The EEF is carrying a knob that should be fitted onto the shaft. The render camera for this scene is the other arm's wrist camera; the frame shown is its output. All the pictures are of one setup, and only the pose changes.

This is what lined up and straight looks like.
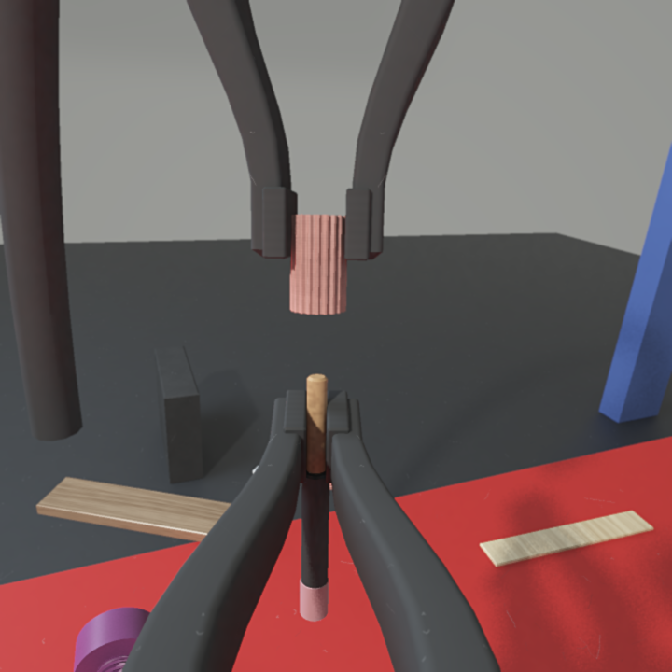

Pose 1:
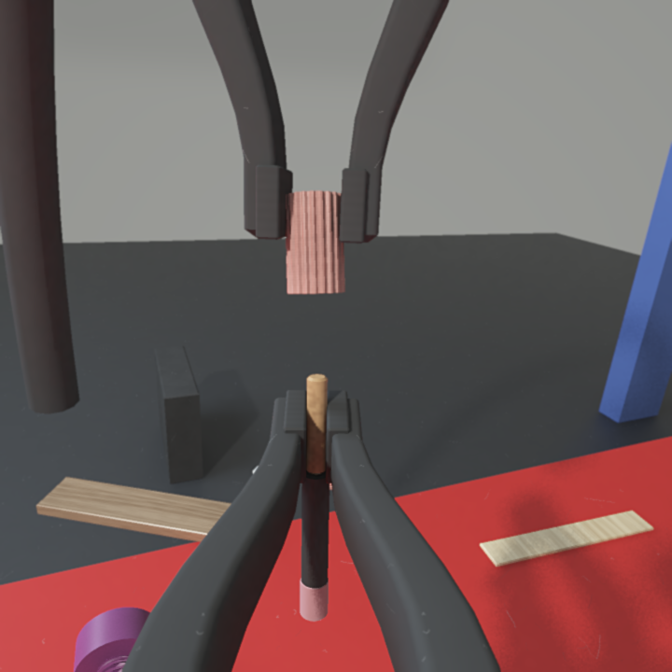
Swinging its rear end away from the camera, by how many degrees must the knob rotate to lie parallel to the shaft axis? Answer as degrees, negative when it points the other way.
-5
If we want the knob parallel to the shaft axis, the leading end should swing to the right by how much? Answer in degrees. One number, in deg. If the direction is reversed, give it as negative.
-2
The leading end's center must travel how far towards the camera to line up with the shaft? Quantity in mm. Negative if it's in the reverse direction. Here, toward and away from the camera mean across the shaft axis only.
-3.0
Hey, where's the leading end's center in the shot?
(316, 292)

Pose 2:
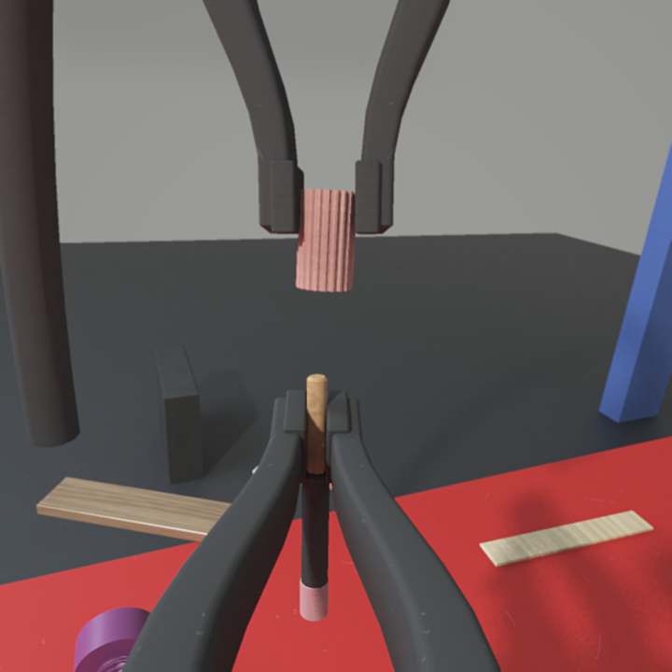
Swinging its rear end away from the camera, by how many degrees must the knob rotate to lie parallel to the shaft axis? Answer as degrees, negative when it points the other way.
2
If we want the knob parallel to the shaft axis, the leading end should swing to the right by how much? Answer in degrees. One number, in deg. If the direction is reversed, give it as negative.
2
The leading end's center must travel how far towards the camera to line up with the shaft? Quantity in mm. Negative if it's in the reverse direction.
-0.1
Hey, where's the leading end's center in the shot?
(324, 287)

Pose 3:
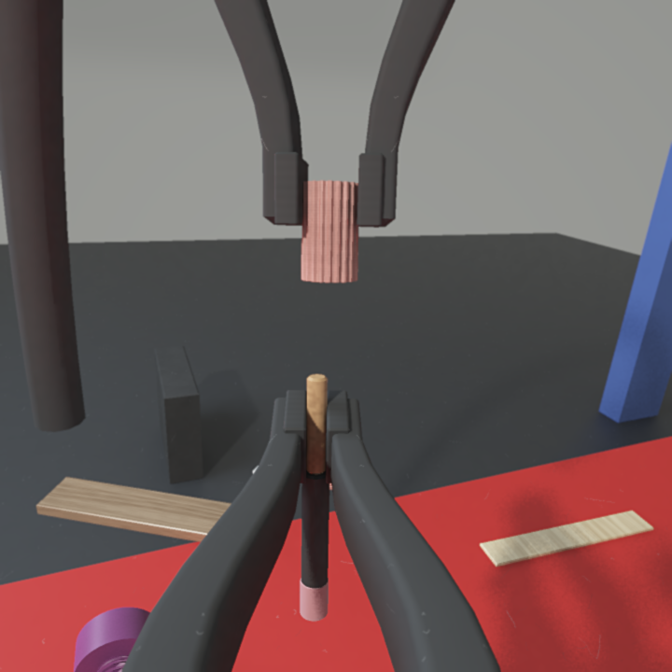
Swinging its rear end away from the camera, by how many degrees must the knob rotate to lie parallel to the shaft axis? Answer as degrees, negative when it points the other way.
0
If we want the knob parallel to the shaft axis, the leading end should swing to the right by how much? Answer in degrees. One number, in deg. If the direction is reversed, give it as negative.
0
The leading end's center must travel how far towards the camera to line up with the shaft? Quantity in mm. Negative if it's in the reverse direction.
0.5
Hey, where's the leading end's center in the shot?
(329, 279)

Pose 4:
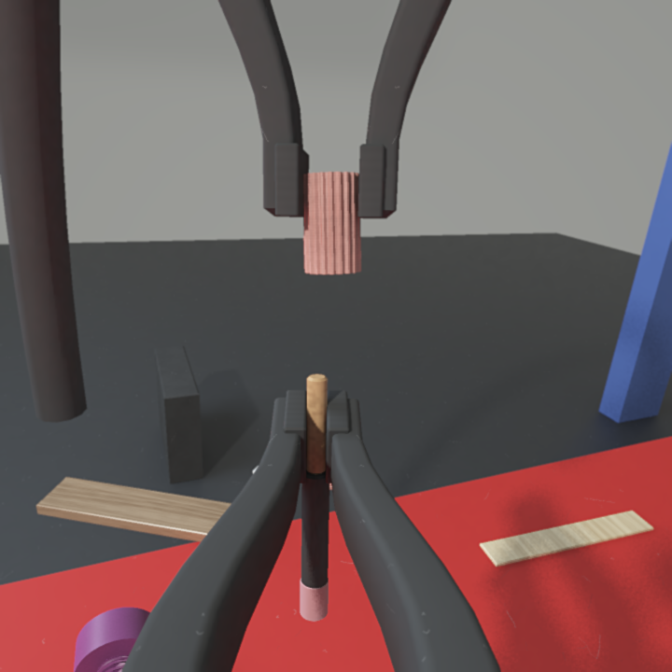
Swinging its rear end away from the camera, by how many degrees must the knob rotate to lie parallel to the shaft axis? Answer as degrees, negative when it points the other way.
1
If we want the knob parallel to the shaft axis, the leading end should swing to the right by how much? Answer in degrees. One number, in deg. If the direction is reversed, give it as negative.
-2
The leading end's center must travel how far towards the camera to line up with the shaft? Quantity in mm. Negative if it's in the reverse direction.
0.5
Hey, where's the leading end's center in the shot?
(333, 271)

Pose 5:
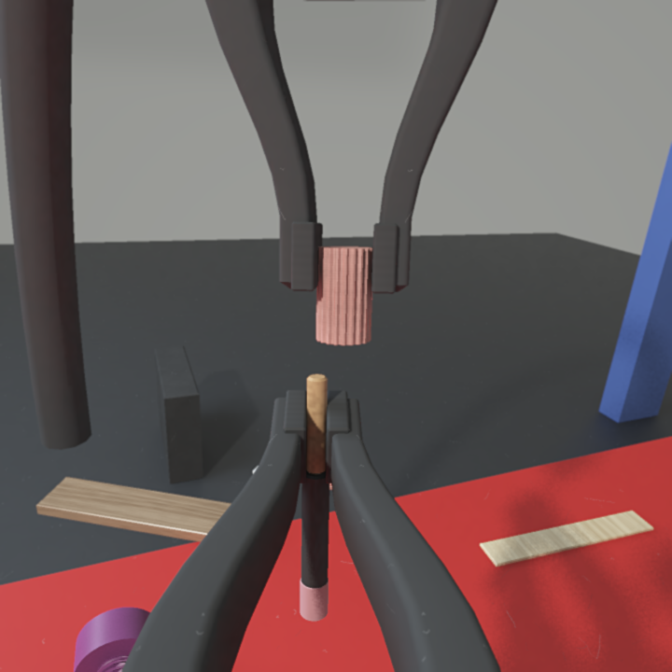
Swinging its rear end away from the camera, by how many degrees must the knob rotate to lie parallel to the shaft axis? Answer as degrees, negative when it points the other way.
0
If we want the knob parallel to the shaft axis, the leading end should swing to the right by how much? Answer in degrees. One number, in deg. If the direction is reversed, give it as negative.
0
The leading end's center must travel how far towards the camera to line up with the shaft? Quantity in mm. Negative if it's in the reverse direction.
1.0
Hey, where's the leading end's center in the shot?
(343, 339)

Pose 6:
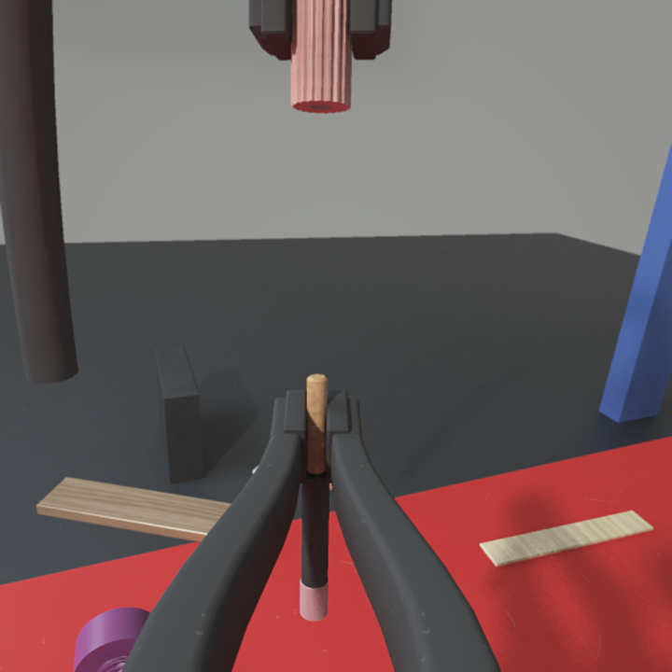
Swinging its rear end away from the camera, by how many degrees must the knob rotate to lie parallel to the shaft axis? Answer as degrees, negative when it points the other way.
0
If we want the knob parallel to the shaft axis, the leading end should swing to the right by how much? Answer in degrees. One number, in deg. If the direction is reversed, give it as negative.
0
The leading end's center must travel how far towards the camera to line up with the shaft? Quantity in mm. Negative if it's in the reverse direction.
0.0
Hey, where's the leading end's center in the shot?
(321, 107)

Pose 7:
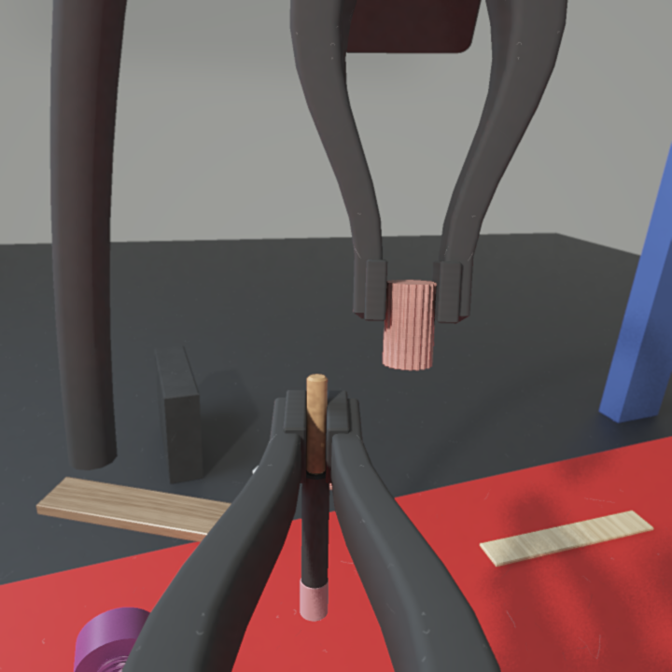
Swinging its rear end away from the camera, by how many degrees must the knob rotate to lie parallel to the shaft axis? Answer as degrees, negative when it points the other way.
0
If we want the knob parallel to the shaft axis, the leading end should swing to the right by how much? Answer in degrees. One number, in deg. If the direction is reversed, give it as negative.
0
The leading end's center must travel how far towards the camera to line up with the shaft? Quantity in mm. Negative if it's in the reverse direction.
16.5
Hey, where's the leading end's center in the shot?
(407, 363)
